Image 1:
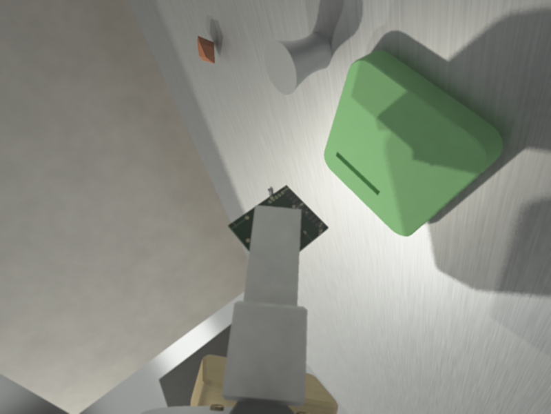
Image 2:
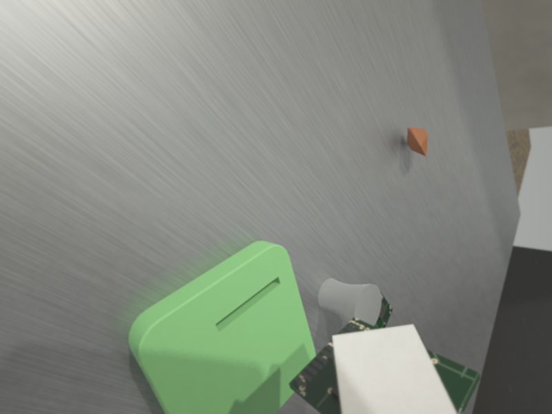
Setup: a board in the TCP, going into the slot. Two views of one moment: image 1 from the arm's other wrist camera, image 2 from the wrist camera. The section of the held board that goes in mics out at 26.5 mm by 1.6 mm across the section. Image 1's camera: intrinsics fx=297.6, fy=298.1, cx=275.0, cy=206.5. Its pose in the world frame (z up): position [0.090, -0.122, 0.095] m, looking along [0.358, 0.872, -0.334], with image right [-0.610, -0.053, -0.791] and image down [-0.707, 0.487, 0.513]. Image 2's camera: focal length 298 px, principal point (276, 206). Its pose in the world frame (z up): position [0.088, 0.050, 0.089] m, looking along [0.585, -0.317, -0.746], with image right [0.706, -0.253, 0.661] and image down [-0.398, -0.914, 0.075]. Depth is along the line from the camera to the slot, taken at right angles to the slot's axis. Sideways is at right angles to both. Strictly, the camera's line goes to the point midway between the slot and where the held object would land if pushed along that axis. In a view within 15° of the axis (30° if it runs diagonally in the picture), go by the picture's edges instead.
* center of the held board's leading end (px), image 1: (306, 206)
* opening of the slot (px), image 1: (356, 172)
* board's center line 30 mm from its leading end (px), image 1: (251, 247)
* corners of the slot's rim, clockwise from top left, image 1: (337, 151), (380, 191), (377, 195), (335, 155)
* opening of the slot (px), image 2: (250, 302)
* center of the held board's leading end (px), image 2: (324, 349)
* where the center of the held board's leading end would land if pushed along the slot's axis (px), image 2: (251, 309)
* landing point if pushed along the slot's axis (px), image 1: (359, 170)
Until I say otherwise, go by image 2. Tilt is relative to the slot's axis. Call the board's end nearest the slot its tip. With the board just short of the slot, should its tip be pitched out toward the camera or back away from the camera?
Out toward the camera
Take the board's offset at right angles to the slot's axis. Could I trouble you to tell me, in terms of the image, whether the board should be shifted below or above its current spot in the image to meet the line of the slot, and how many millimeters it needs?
Above, 2 mm
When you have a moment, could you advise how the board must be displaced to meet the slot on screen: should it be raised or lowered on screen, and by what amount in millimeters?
Raised, 2 mm
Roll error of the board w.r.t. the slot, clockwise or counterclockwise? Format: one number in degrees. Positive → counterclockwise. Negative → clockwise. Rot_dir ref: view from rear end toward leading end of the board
0
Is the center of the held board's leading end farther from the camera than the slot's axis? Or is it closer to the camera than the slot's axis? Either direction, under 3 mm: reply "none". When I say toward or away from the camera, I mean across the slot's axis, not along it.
none
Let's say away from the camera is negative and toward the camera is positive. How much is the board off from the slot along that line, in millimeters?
-2 mm
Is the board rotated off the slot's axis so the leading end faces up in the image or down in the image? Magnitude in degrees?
up, 2 degrees
